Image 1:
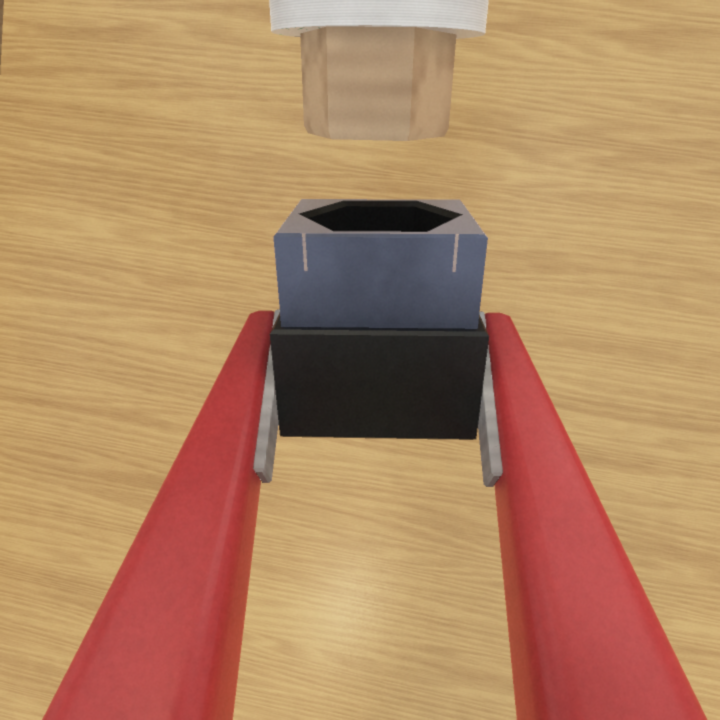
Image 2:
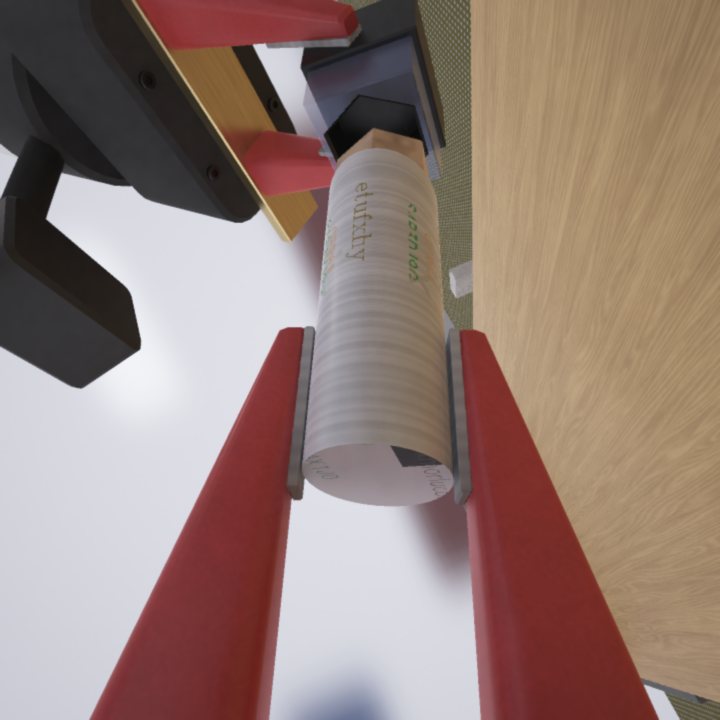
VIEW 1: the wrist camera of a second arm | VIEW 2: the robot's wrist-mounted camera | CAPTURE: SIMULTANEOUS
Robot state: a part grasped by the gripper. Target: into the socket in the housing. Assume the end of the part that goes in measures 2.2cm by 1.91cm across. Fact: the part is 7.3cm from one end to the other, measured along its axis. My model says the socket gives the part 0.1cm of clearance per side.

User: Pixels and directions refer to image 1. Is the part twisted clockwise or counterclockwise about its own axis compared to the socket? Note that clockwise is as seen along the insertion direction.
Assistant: clockwise
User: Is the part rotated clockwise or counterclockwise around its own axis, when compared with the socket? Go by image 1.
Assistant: clockwise
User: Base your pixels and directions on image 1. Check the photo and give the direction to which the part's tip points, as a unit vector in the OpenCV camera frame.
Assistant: [-0.01, 0.88, 0.48]
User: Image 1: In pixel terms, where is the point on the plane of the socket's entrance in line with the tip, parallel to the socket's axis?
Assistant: [374, 210]
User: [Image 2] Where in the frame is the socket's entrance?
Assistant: [376, 144]
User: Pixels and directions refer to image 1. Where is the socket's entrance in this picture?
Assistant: [380, 214]
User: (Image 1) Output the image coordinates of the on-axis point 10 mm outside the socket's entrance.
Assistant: [381, 145]
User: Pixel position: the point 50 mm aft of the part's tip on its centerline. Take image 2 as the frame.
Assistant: [381, 354]
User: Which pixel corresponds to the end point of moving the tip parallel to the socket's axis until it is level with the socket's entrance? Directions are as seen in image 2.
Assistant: [385, 138]
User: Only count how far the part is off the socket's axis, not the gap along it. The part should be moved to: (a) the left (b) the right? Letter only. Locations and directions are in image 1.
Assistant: b
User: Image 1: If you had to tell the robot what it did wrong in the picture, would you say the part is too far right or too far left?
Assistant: I'd say it's too far left.
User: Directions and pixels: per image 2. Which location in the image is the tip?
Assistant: [384, 168]
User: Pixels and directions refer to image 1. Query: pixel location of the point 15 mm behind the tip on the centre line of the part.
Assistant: [377, 16]
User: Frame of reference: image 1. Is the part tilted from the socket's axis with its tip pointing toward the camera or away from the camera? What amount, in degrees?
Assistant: 0°
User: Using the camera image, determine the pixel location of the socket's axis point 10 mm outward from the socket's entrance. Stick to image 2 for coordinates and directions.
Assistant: [376, 171]
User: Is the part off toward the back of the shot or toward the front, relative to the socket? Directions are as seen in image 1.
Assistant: Toward the back
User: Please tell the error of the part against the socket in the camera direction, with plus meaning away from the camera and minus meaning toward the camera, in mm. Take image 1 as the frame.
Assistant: +2.4 mm
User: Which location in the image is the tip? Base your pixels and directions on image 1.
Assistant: [375, 134]
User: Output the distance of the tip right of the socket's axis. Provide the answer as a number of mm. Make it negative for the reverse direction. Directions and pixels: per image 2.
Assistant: 2.0
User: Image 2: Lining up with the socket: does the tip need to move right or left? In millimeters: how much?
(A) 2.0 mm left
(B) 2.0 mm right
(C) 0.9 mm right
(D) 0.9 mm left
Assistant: A
